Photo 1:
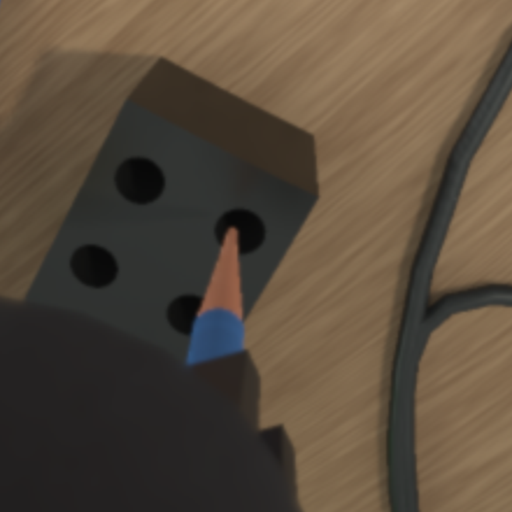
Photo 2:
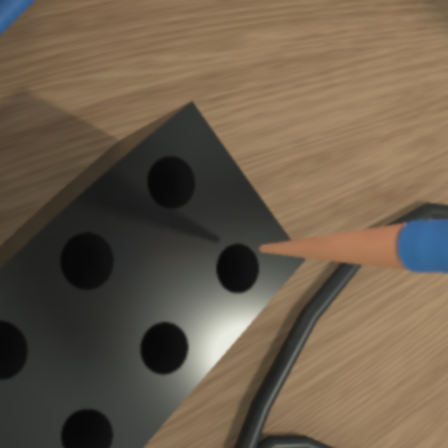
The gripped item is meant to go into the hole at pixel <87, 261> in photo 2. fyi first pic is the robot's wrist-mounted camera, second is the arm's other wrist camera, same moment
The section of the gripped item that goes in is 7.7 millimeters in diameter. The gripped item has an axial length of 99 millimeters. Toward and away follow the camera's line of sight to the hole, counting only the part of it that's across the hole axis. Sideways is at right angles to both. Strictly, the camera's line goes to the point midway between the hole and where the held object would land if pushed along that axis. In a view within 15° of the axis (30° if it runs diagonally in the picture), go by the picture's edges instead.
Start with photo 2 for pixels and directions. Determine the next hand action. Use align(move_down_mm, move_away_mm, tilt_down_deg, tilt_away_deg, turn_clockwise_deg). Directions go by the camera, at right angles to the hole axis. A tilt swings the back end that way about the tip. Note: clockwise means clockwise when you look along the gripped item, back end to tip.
align(1.9, -36.2, 0, -1, 0)
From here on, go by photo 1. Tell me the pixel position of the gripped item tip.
(232, 230)
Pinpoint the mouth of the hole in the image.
(93, 266)
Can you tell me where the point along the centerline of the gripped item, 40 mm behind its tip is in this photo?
(220, 319)
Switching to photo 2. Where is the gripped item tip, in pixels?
(262, 248)
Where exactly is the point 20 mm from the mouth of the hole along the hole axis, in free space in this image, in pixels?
(118, 261)
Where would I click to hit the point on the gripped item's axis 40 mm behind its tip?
(399, 246)
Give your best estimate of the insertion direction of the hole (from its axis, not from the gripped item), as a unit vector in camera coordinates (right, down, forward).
[-0.66, 0.01, 0.75]
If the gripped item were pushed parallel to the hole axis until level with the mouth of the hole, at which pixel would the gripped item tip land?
(239, 249)
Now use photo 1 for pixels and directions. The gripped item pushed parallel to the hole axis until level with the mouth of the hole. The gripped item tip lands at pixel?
(235, 214)
